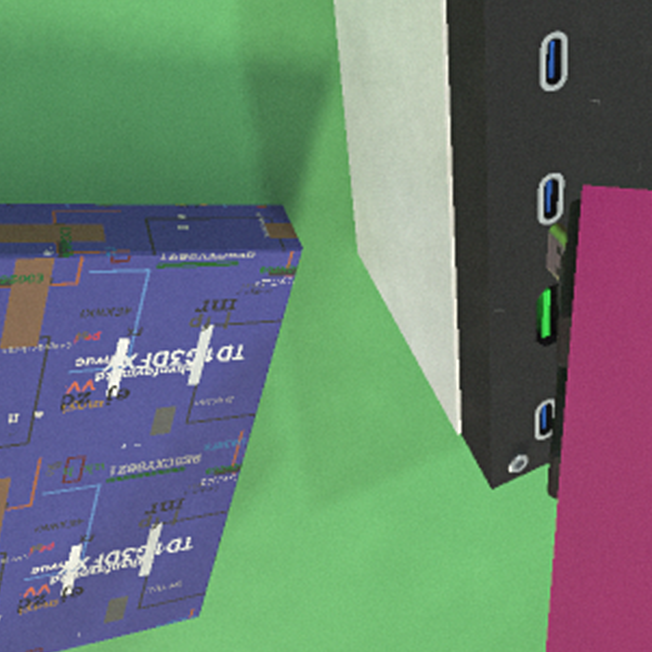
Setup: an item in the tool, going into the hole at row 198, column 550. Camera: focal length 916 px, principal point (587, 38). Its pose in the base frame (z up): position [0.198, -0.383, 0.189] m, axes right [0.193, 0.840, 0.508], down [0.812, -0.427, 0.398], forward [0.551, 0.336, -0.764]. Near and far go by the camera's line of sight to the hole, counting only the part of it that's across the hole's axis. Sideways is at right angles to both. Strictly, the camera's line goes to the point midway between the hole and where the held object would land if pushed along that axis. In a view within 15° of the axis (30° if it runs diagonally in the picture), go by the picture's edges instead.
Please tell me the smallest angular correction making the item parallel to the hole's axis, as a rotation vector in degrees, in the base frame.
[1, 0, 0]
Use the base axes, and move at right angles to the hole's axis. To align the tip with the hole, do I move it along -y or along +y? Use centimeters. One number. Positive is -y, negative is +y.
-0.9
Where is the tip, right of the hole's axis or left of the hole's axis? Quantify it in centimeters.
left, 0.4 cm
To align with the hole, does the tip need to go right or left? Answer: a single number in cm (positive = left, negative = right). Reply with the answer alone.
-0.4
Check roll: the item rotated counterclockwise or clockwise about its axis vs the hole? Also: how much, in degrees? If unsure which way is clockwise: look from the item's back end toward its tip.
clockwise, 2.3 degrees
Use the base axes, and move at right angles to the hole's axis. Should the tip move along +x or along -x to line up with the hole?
+x
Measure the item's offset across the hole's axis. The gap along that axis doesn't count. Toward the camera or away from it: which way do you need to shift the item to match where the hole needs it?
Away
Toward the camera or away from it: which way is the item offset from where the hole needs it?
Toward
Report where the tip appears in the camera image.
(554, 245)
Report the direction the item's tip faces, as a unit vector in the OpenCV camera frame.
[-0.53, -0.38, 0.76]
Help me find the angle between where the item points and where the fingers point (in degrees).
34.0 degrees
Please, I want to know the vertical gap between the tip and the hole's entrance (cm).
2.3 cm
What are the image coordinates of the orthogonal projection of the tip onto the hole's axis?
(619, 275)
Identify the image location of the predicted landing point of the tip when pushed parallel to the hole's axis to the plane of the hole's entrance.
(488, 167)
